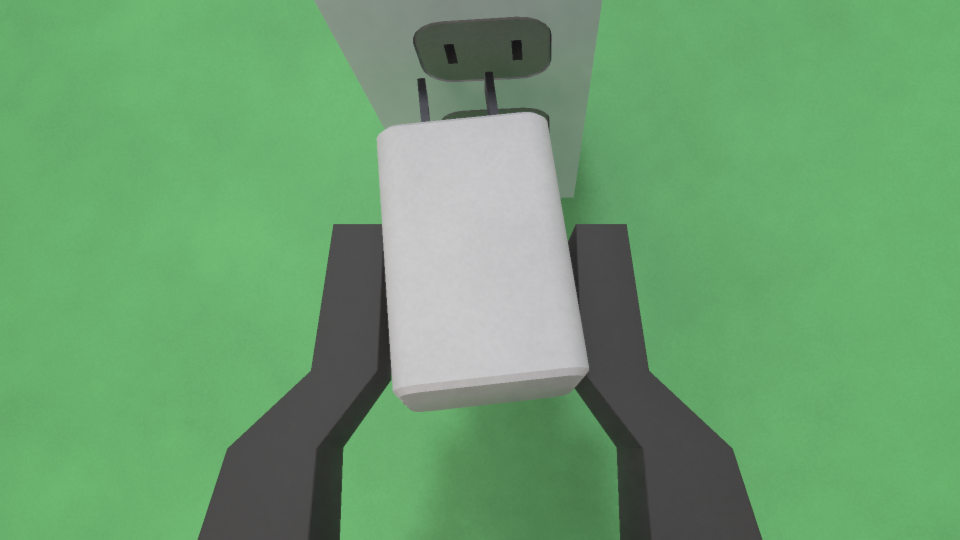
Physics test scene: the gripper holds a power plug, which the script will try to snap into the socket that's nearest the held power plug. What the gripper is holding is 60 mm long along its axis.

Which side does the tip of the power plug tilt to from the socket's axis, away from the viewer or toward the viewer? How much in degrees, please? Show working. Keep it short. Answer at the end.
If it were straight, the power plug would be seen about 60° from end-on
It's seen about 54° from end-on
Its rear end leans 60 - 54 = 6° toward the viewer, so its tip points away from the viewer
=> away, 6 deg
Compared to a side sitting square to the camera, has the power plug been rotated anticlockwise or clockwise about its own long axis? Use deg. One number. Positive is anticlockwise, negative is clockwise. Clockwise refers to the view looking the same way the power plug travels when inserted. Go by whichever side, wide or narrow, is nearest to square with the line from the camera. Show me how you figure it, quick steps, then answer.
Across its tip, its midline runs from (418, 87) to (492, 80)
Square to the camera, that would run from (418, 88) to (492, 79)
So it's rolled about 2° clockwise
=> -2
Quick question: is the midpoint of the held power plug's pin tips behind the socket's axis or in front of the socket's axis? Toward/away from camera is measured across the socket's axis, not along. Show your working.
Tip at (455, 83), socket at (483, 52)
Gap along the axis ≈ 5.7 mm
Pushed straight in, it lands at (455, 57)
Its miss has a component of 5.0 px away from the viewer
Scale that way ≈ 2.92 px/mm
Offset = 5.0 / 2.92 = 1.7 mm
=> behind
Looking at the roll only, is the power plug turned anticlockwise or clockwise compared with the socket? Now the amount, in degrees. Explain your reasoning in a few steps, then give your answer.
Across its tip, its midline runs from (418, 87) to (492, 80)
Matched to the socket, that would run from (419, 89) to (492, 78)
So it's rolled about 6° clockwise
=> clockwise, 6 deg
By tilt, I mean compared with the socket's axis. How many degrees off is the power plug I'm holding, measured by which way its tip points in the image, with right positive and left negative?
-6°
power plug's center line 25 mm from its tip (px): (469, 201)
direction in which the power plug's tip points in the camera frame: [-0.11, -0.94, 0.33]
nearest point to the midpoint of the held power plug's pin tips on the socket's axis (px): (484, 79)
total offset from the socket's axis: 5.7 mm
